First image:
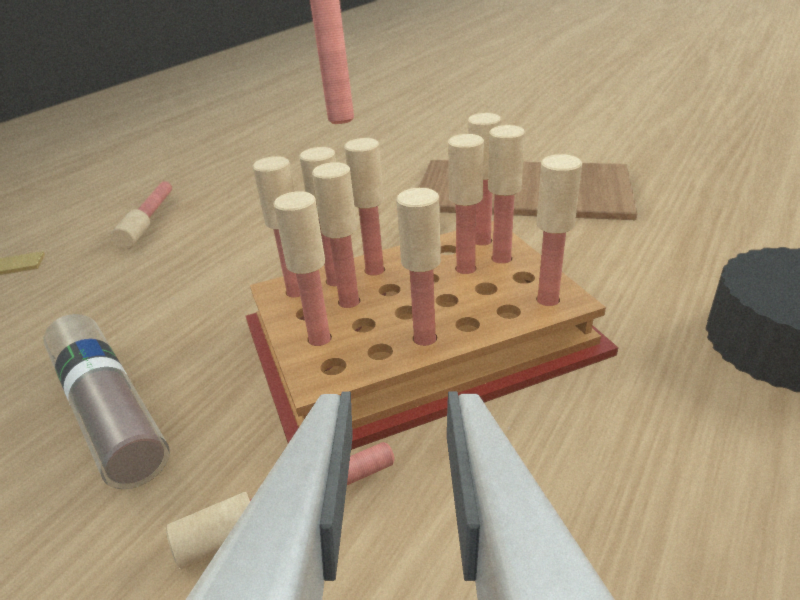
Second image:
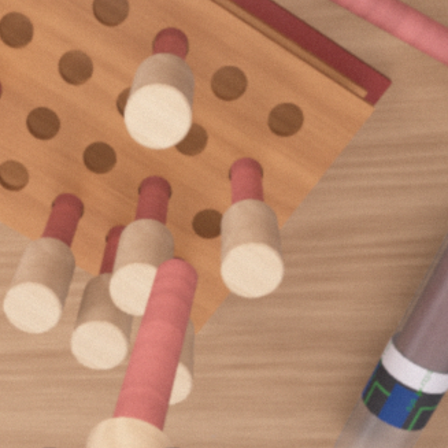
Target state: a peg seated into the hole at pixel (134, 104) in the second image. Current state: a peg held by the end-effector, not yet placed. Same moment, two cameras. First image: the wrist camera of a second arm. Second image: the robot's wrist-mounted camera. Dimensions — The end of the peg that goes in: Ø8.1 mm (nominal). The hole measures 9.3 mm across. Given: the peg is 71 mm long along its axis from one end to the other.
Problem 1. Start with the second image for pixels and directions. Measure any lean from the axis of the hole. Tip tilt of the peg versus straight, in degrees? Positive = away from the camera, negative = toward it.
-8°
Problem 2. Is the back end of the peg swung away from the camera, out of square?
Yes
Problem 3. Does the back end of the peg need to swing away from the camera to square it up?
No
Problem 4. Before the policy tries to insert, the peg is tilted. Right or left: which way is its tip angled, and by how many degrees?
Right, 5 degrees
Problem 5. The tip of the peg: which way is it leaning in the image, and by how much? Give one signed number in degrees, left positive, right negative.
-5°
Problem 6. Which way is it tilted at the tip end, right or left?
right
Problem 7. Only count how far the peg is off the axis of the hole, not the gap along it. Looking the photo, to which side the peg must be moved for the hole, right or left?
Left
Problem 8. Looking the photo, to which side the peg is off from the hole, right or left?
Right
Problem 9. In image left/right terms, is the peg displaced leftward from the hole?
No
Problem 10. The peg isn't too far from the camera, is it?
Yes, it is.
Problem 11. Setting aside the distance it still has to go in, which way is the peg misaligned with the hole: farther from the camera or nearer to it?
Farther
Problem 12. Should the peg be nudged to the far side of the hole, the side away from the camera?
No
